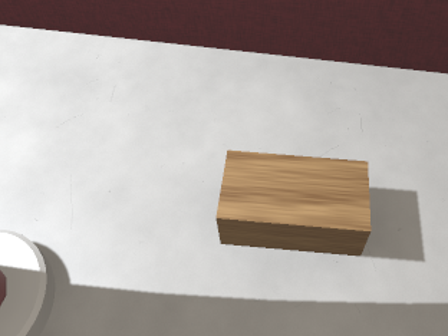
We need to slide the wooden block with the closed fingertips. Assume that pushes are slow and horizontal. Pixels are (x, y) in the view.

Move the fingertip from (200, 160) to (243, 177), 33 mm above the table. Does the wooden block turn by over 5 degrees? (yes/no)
no
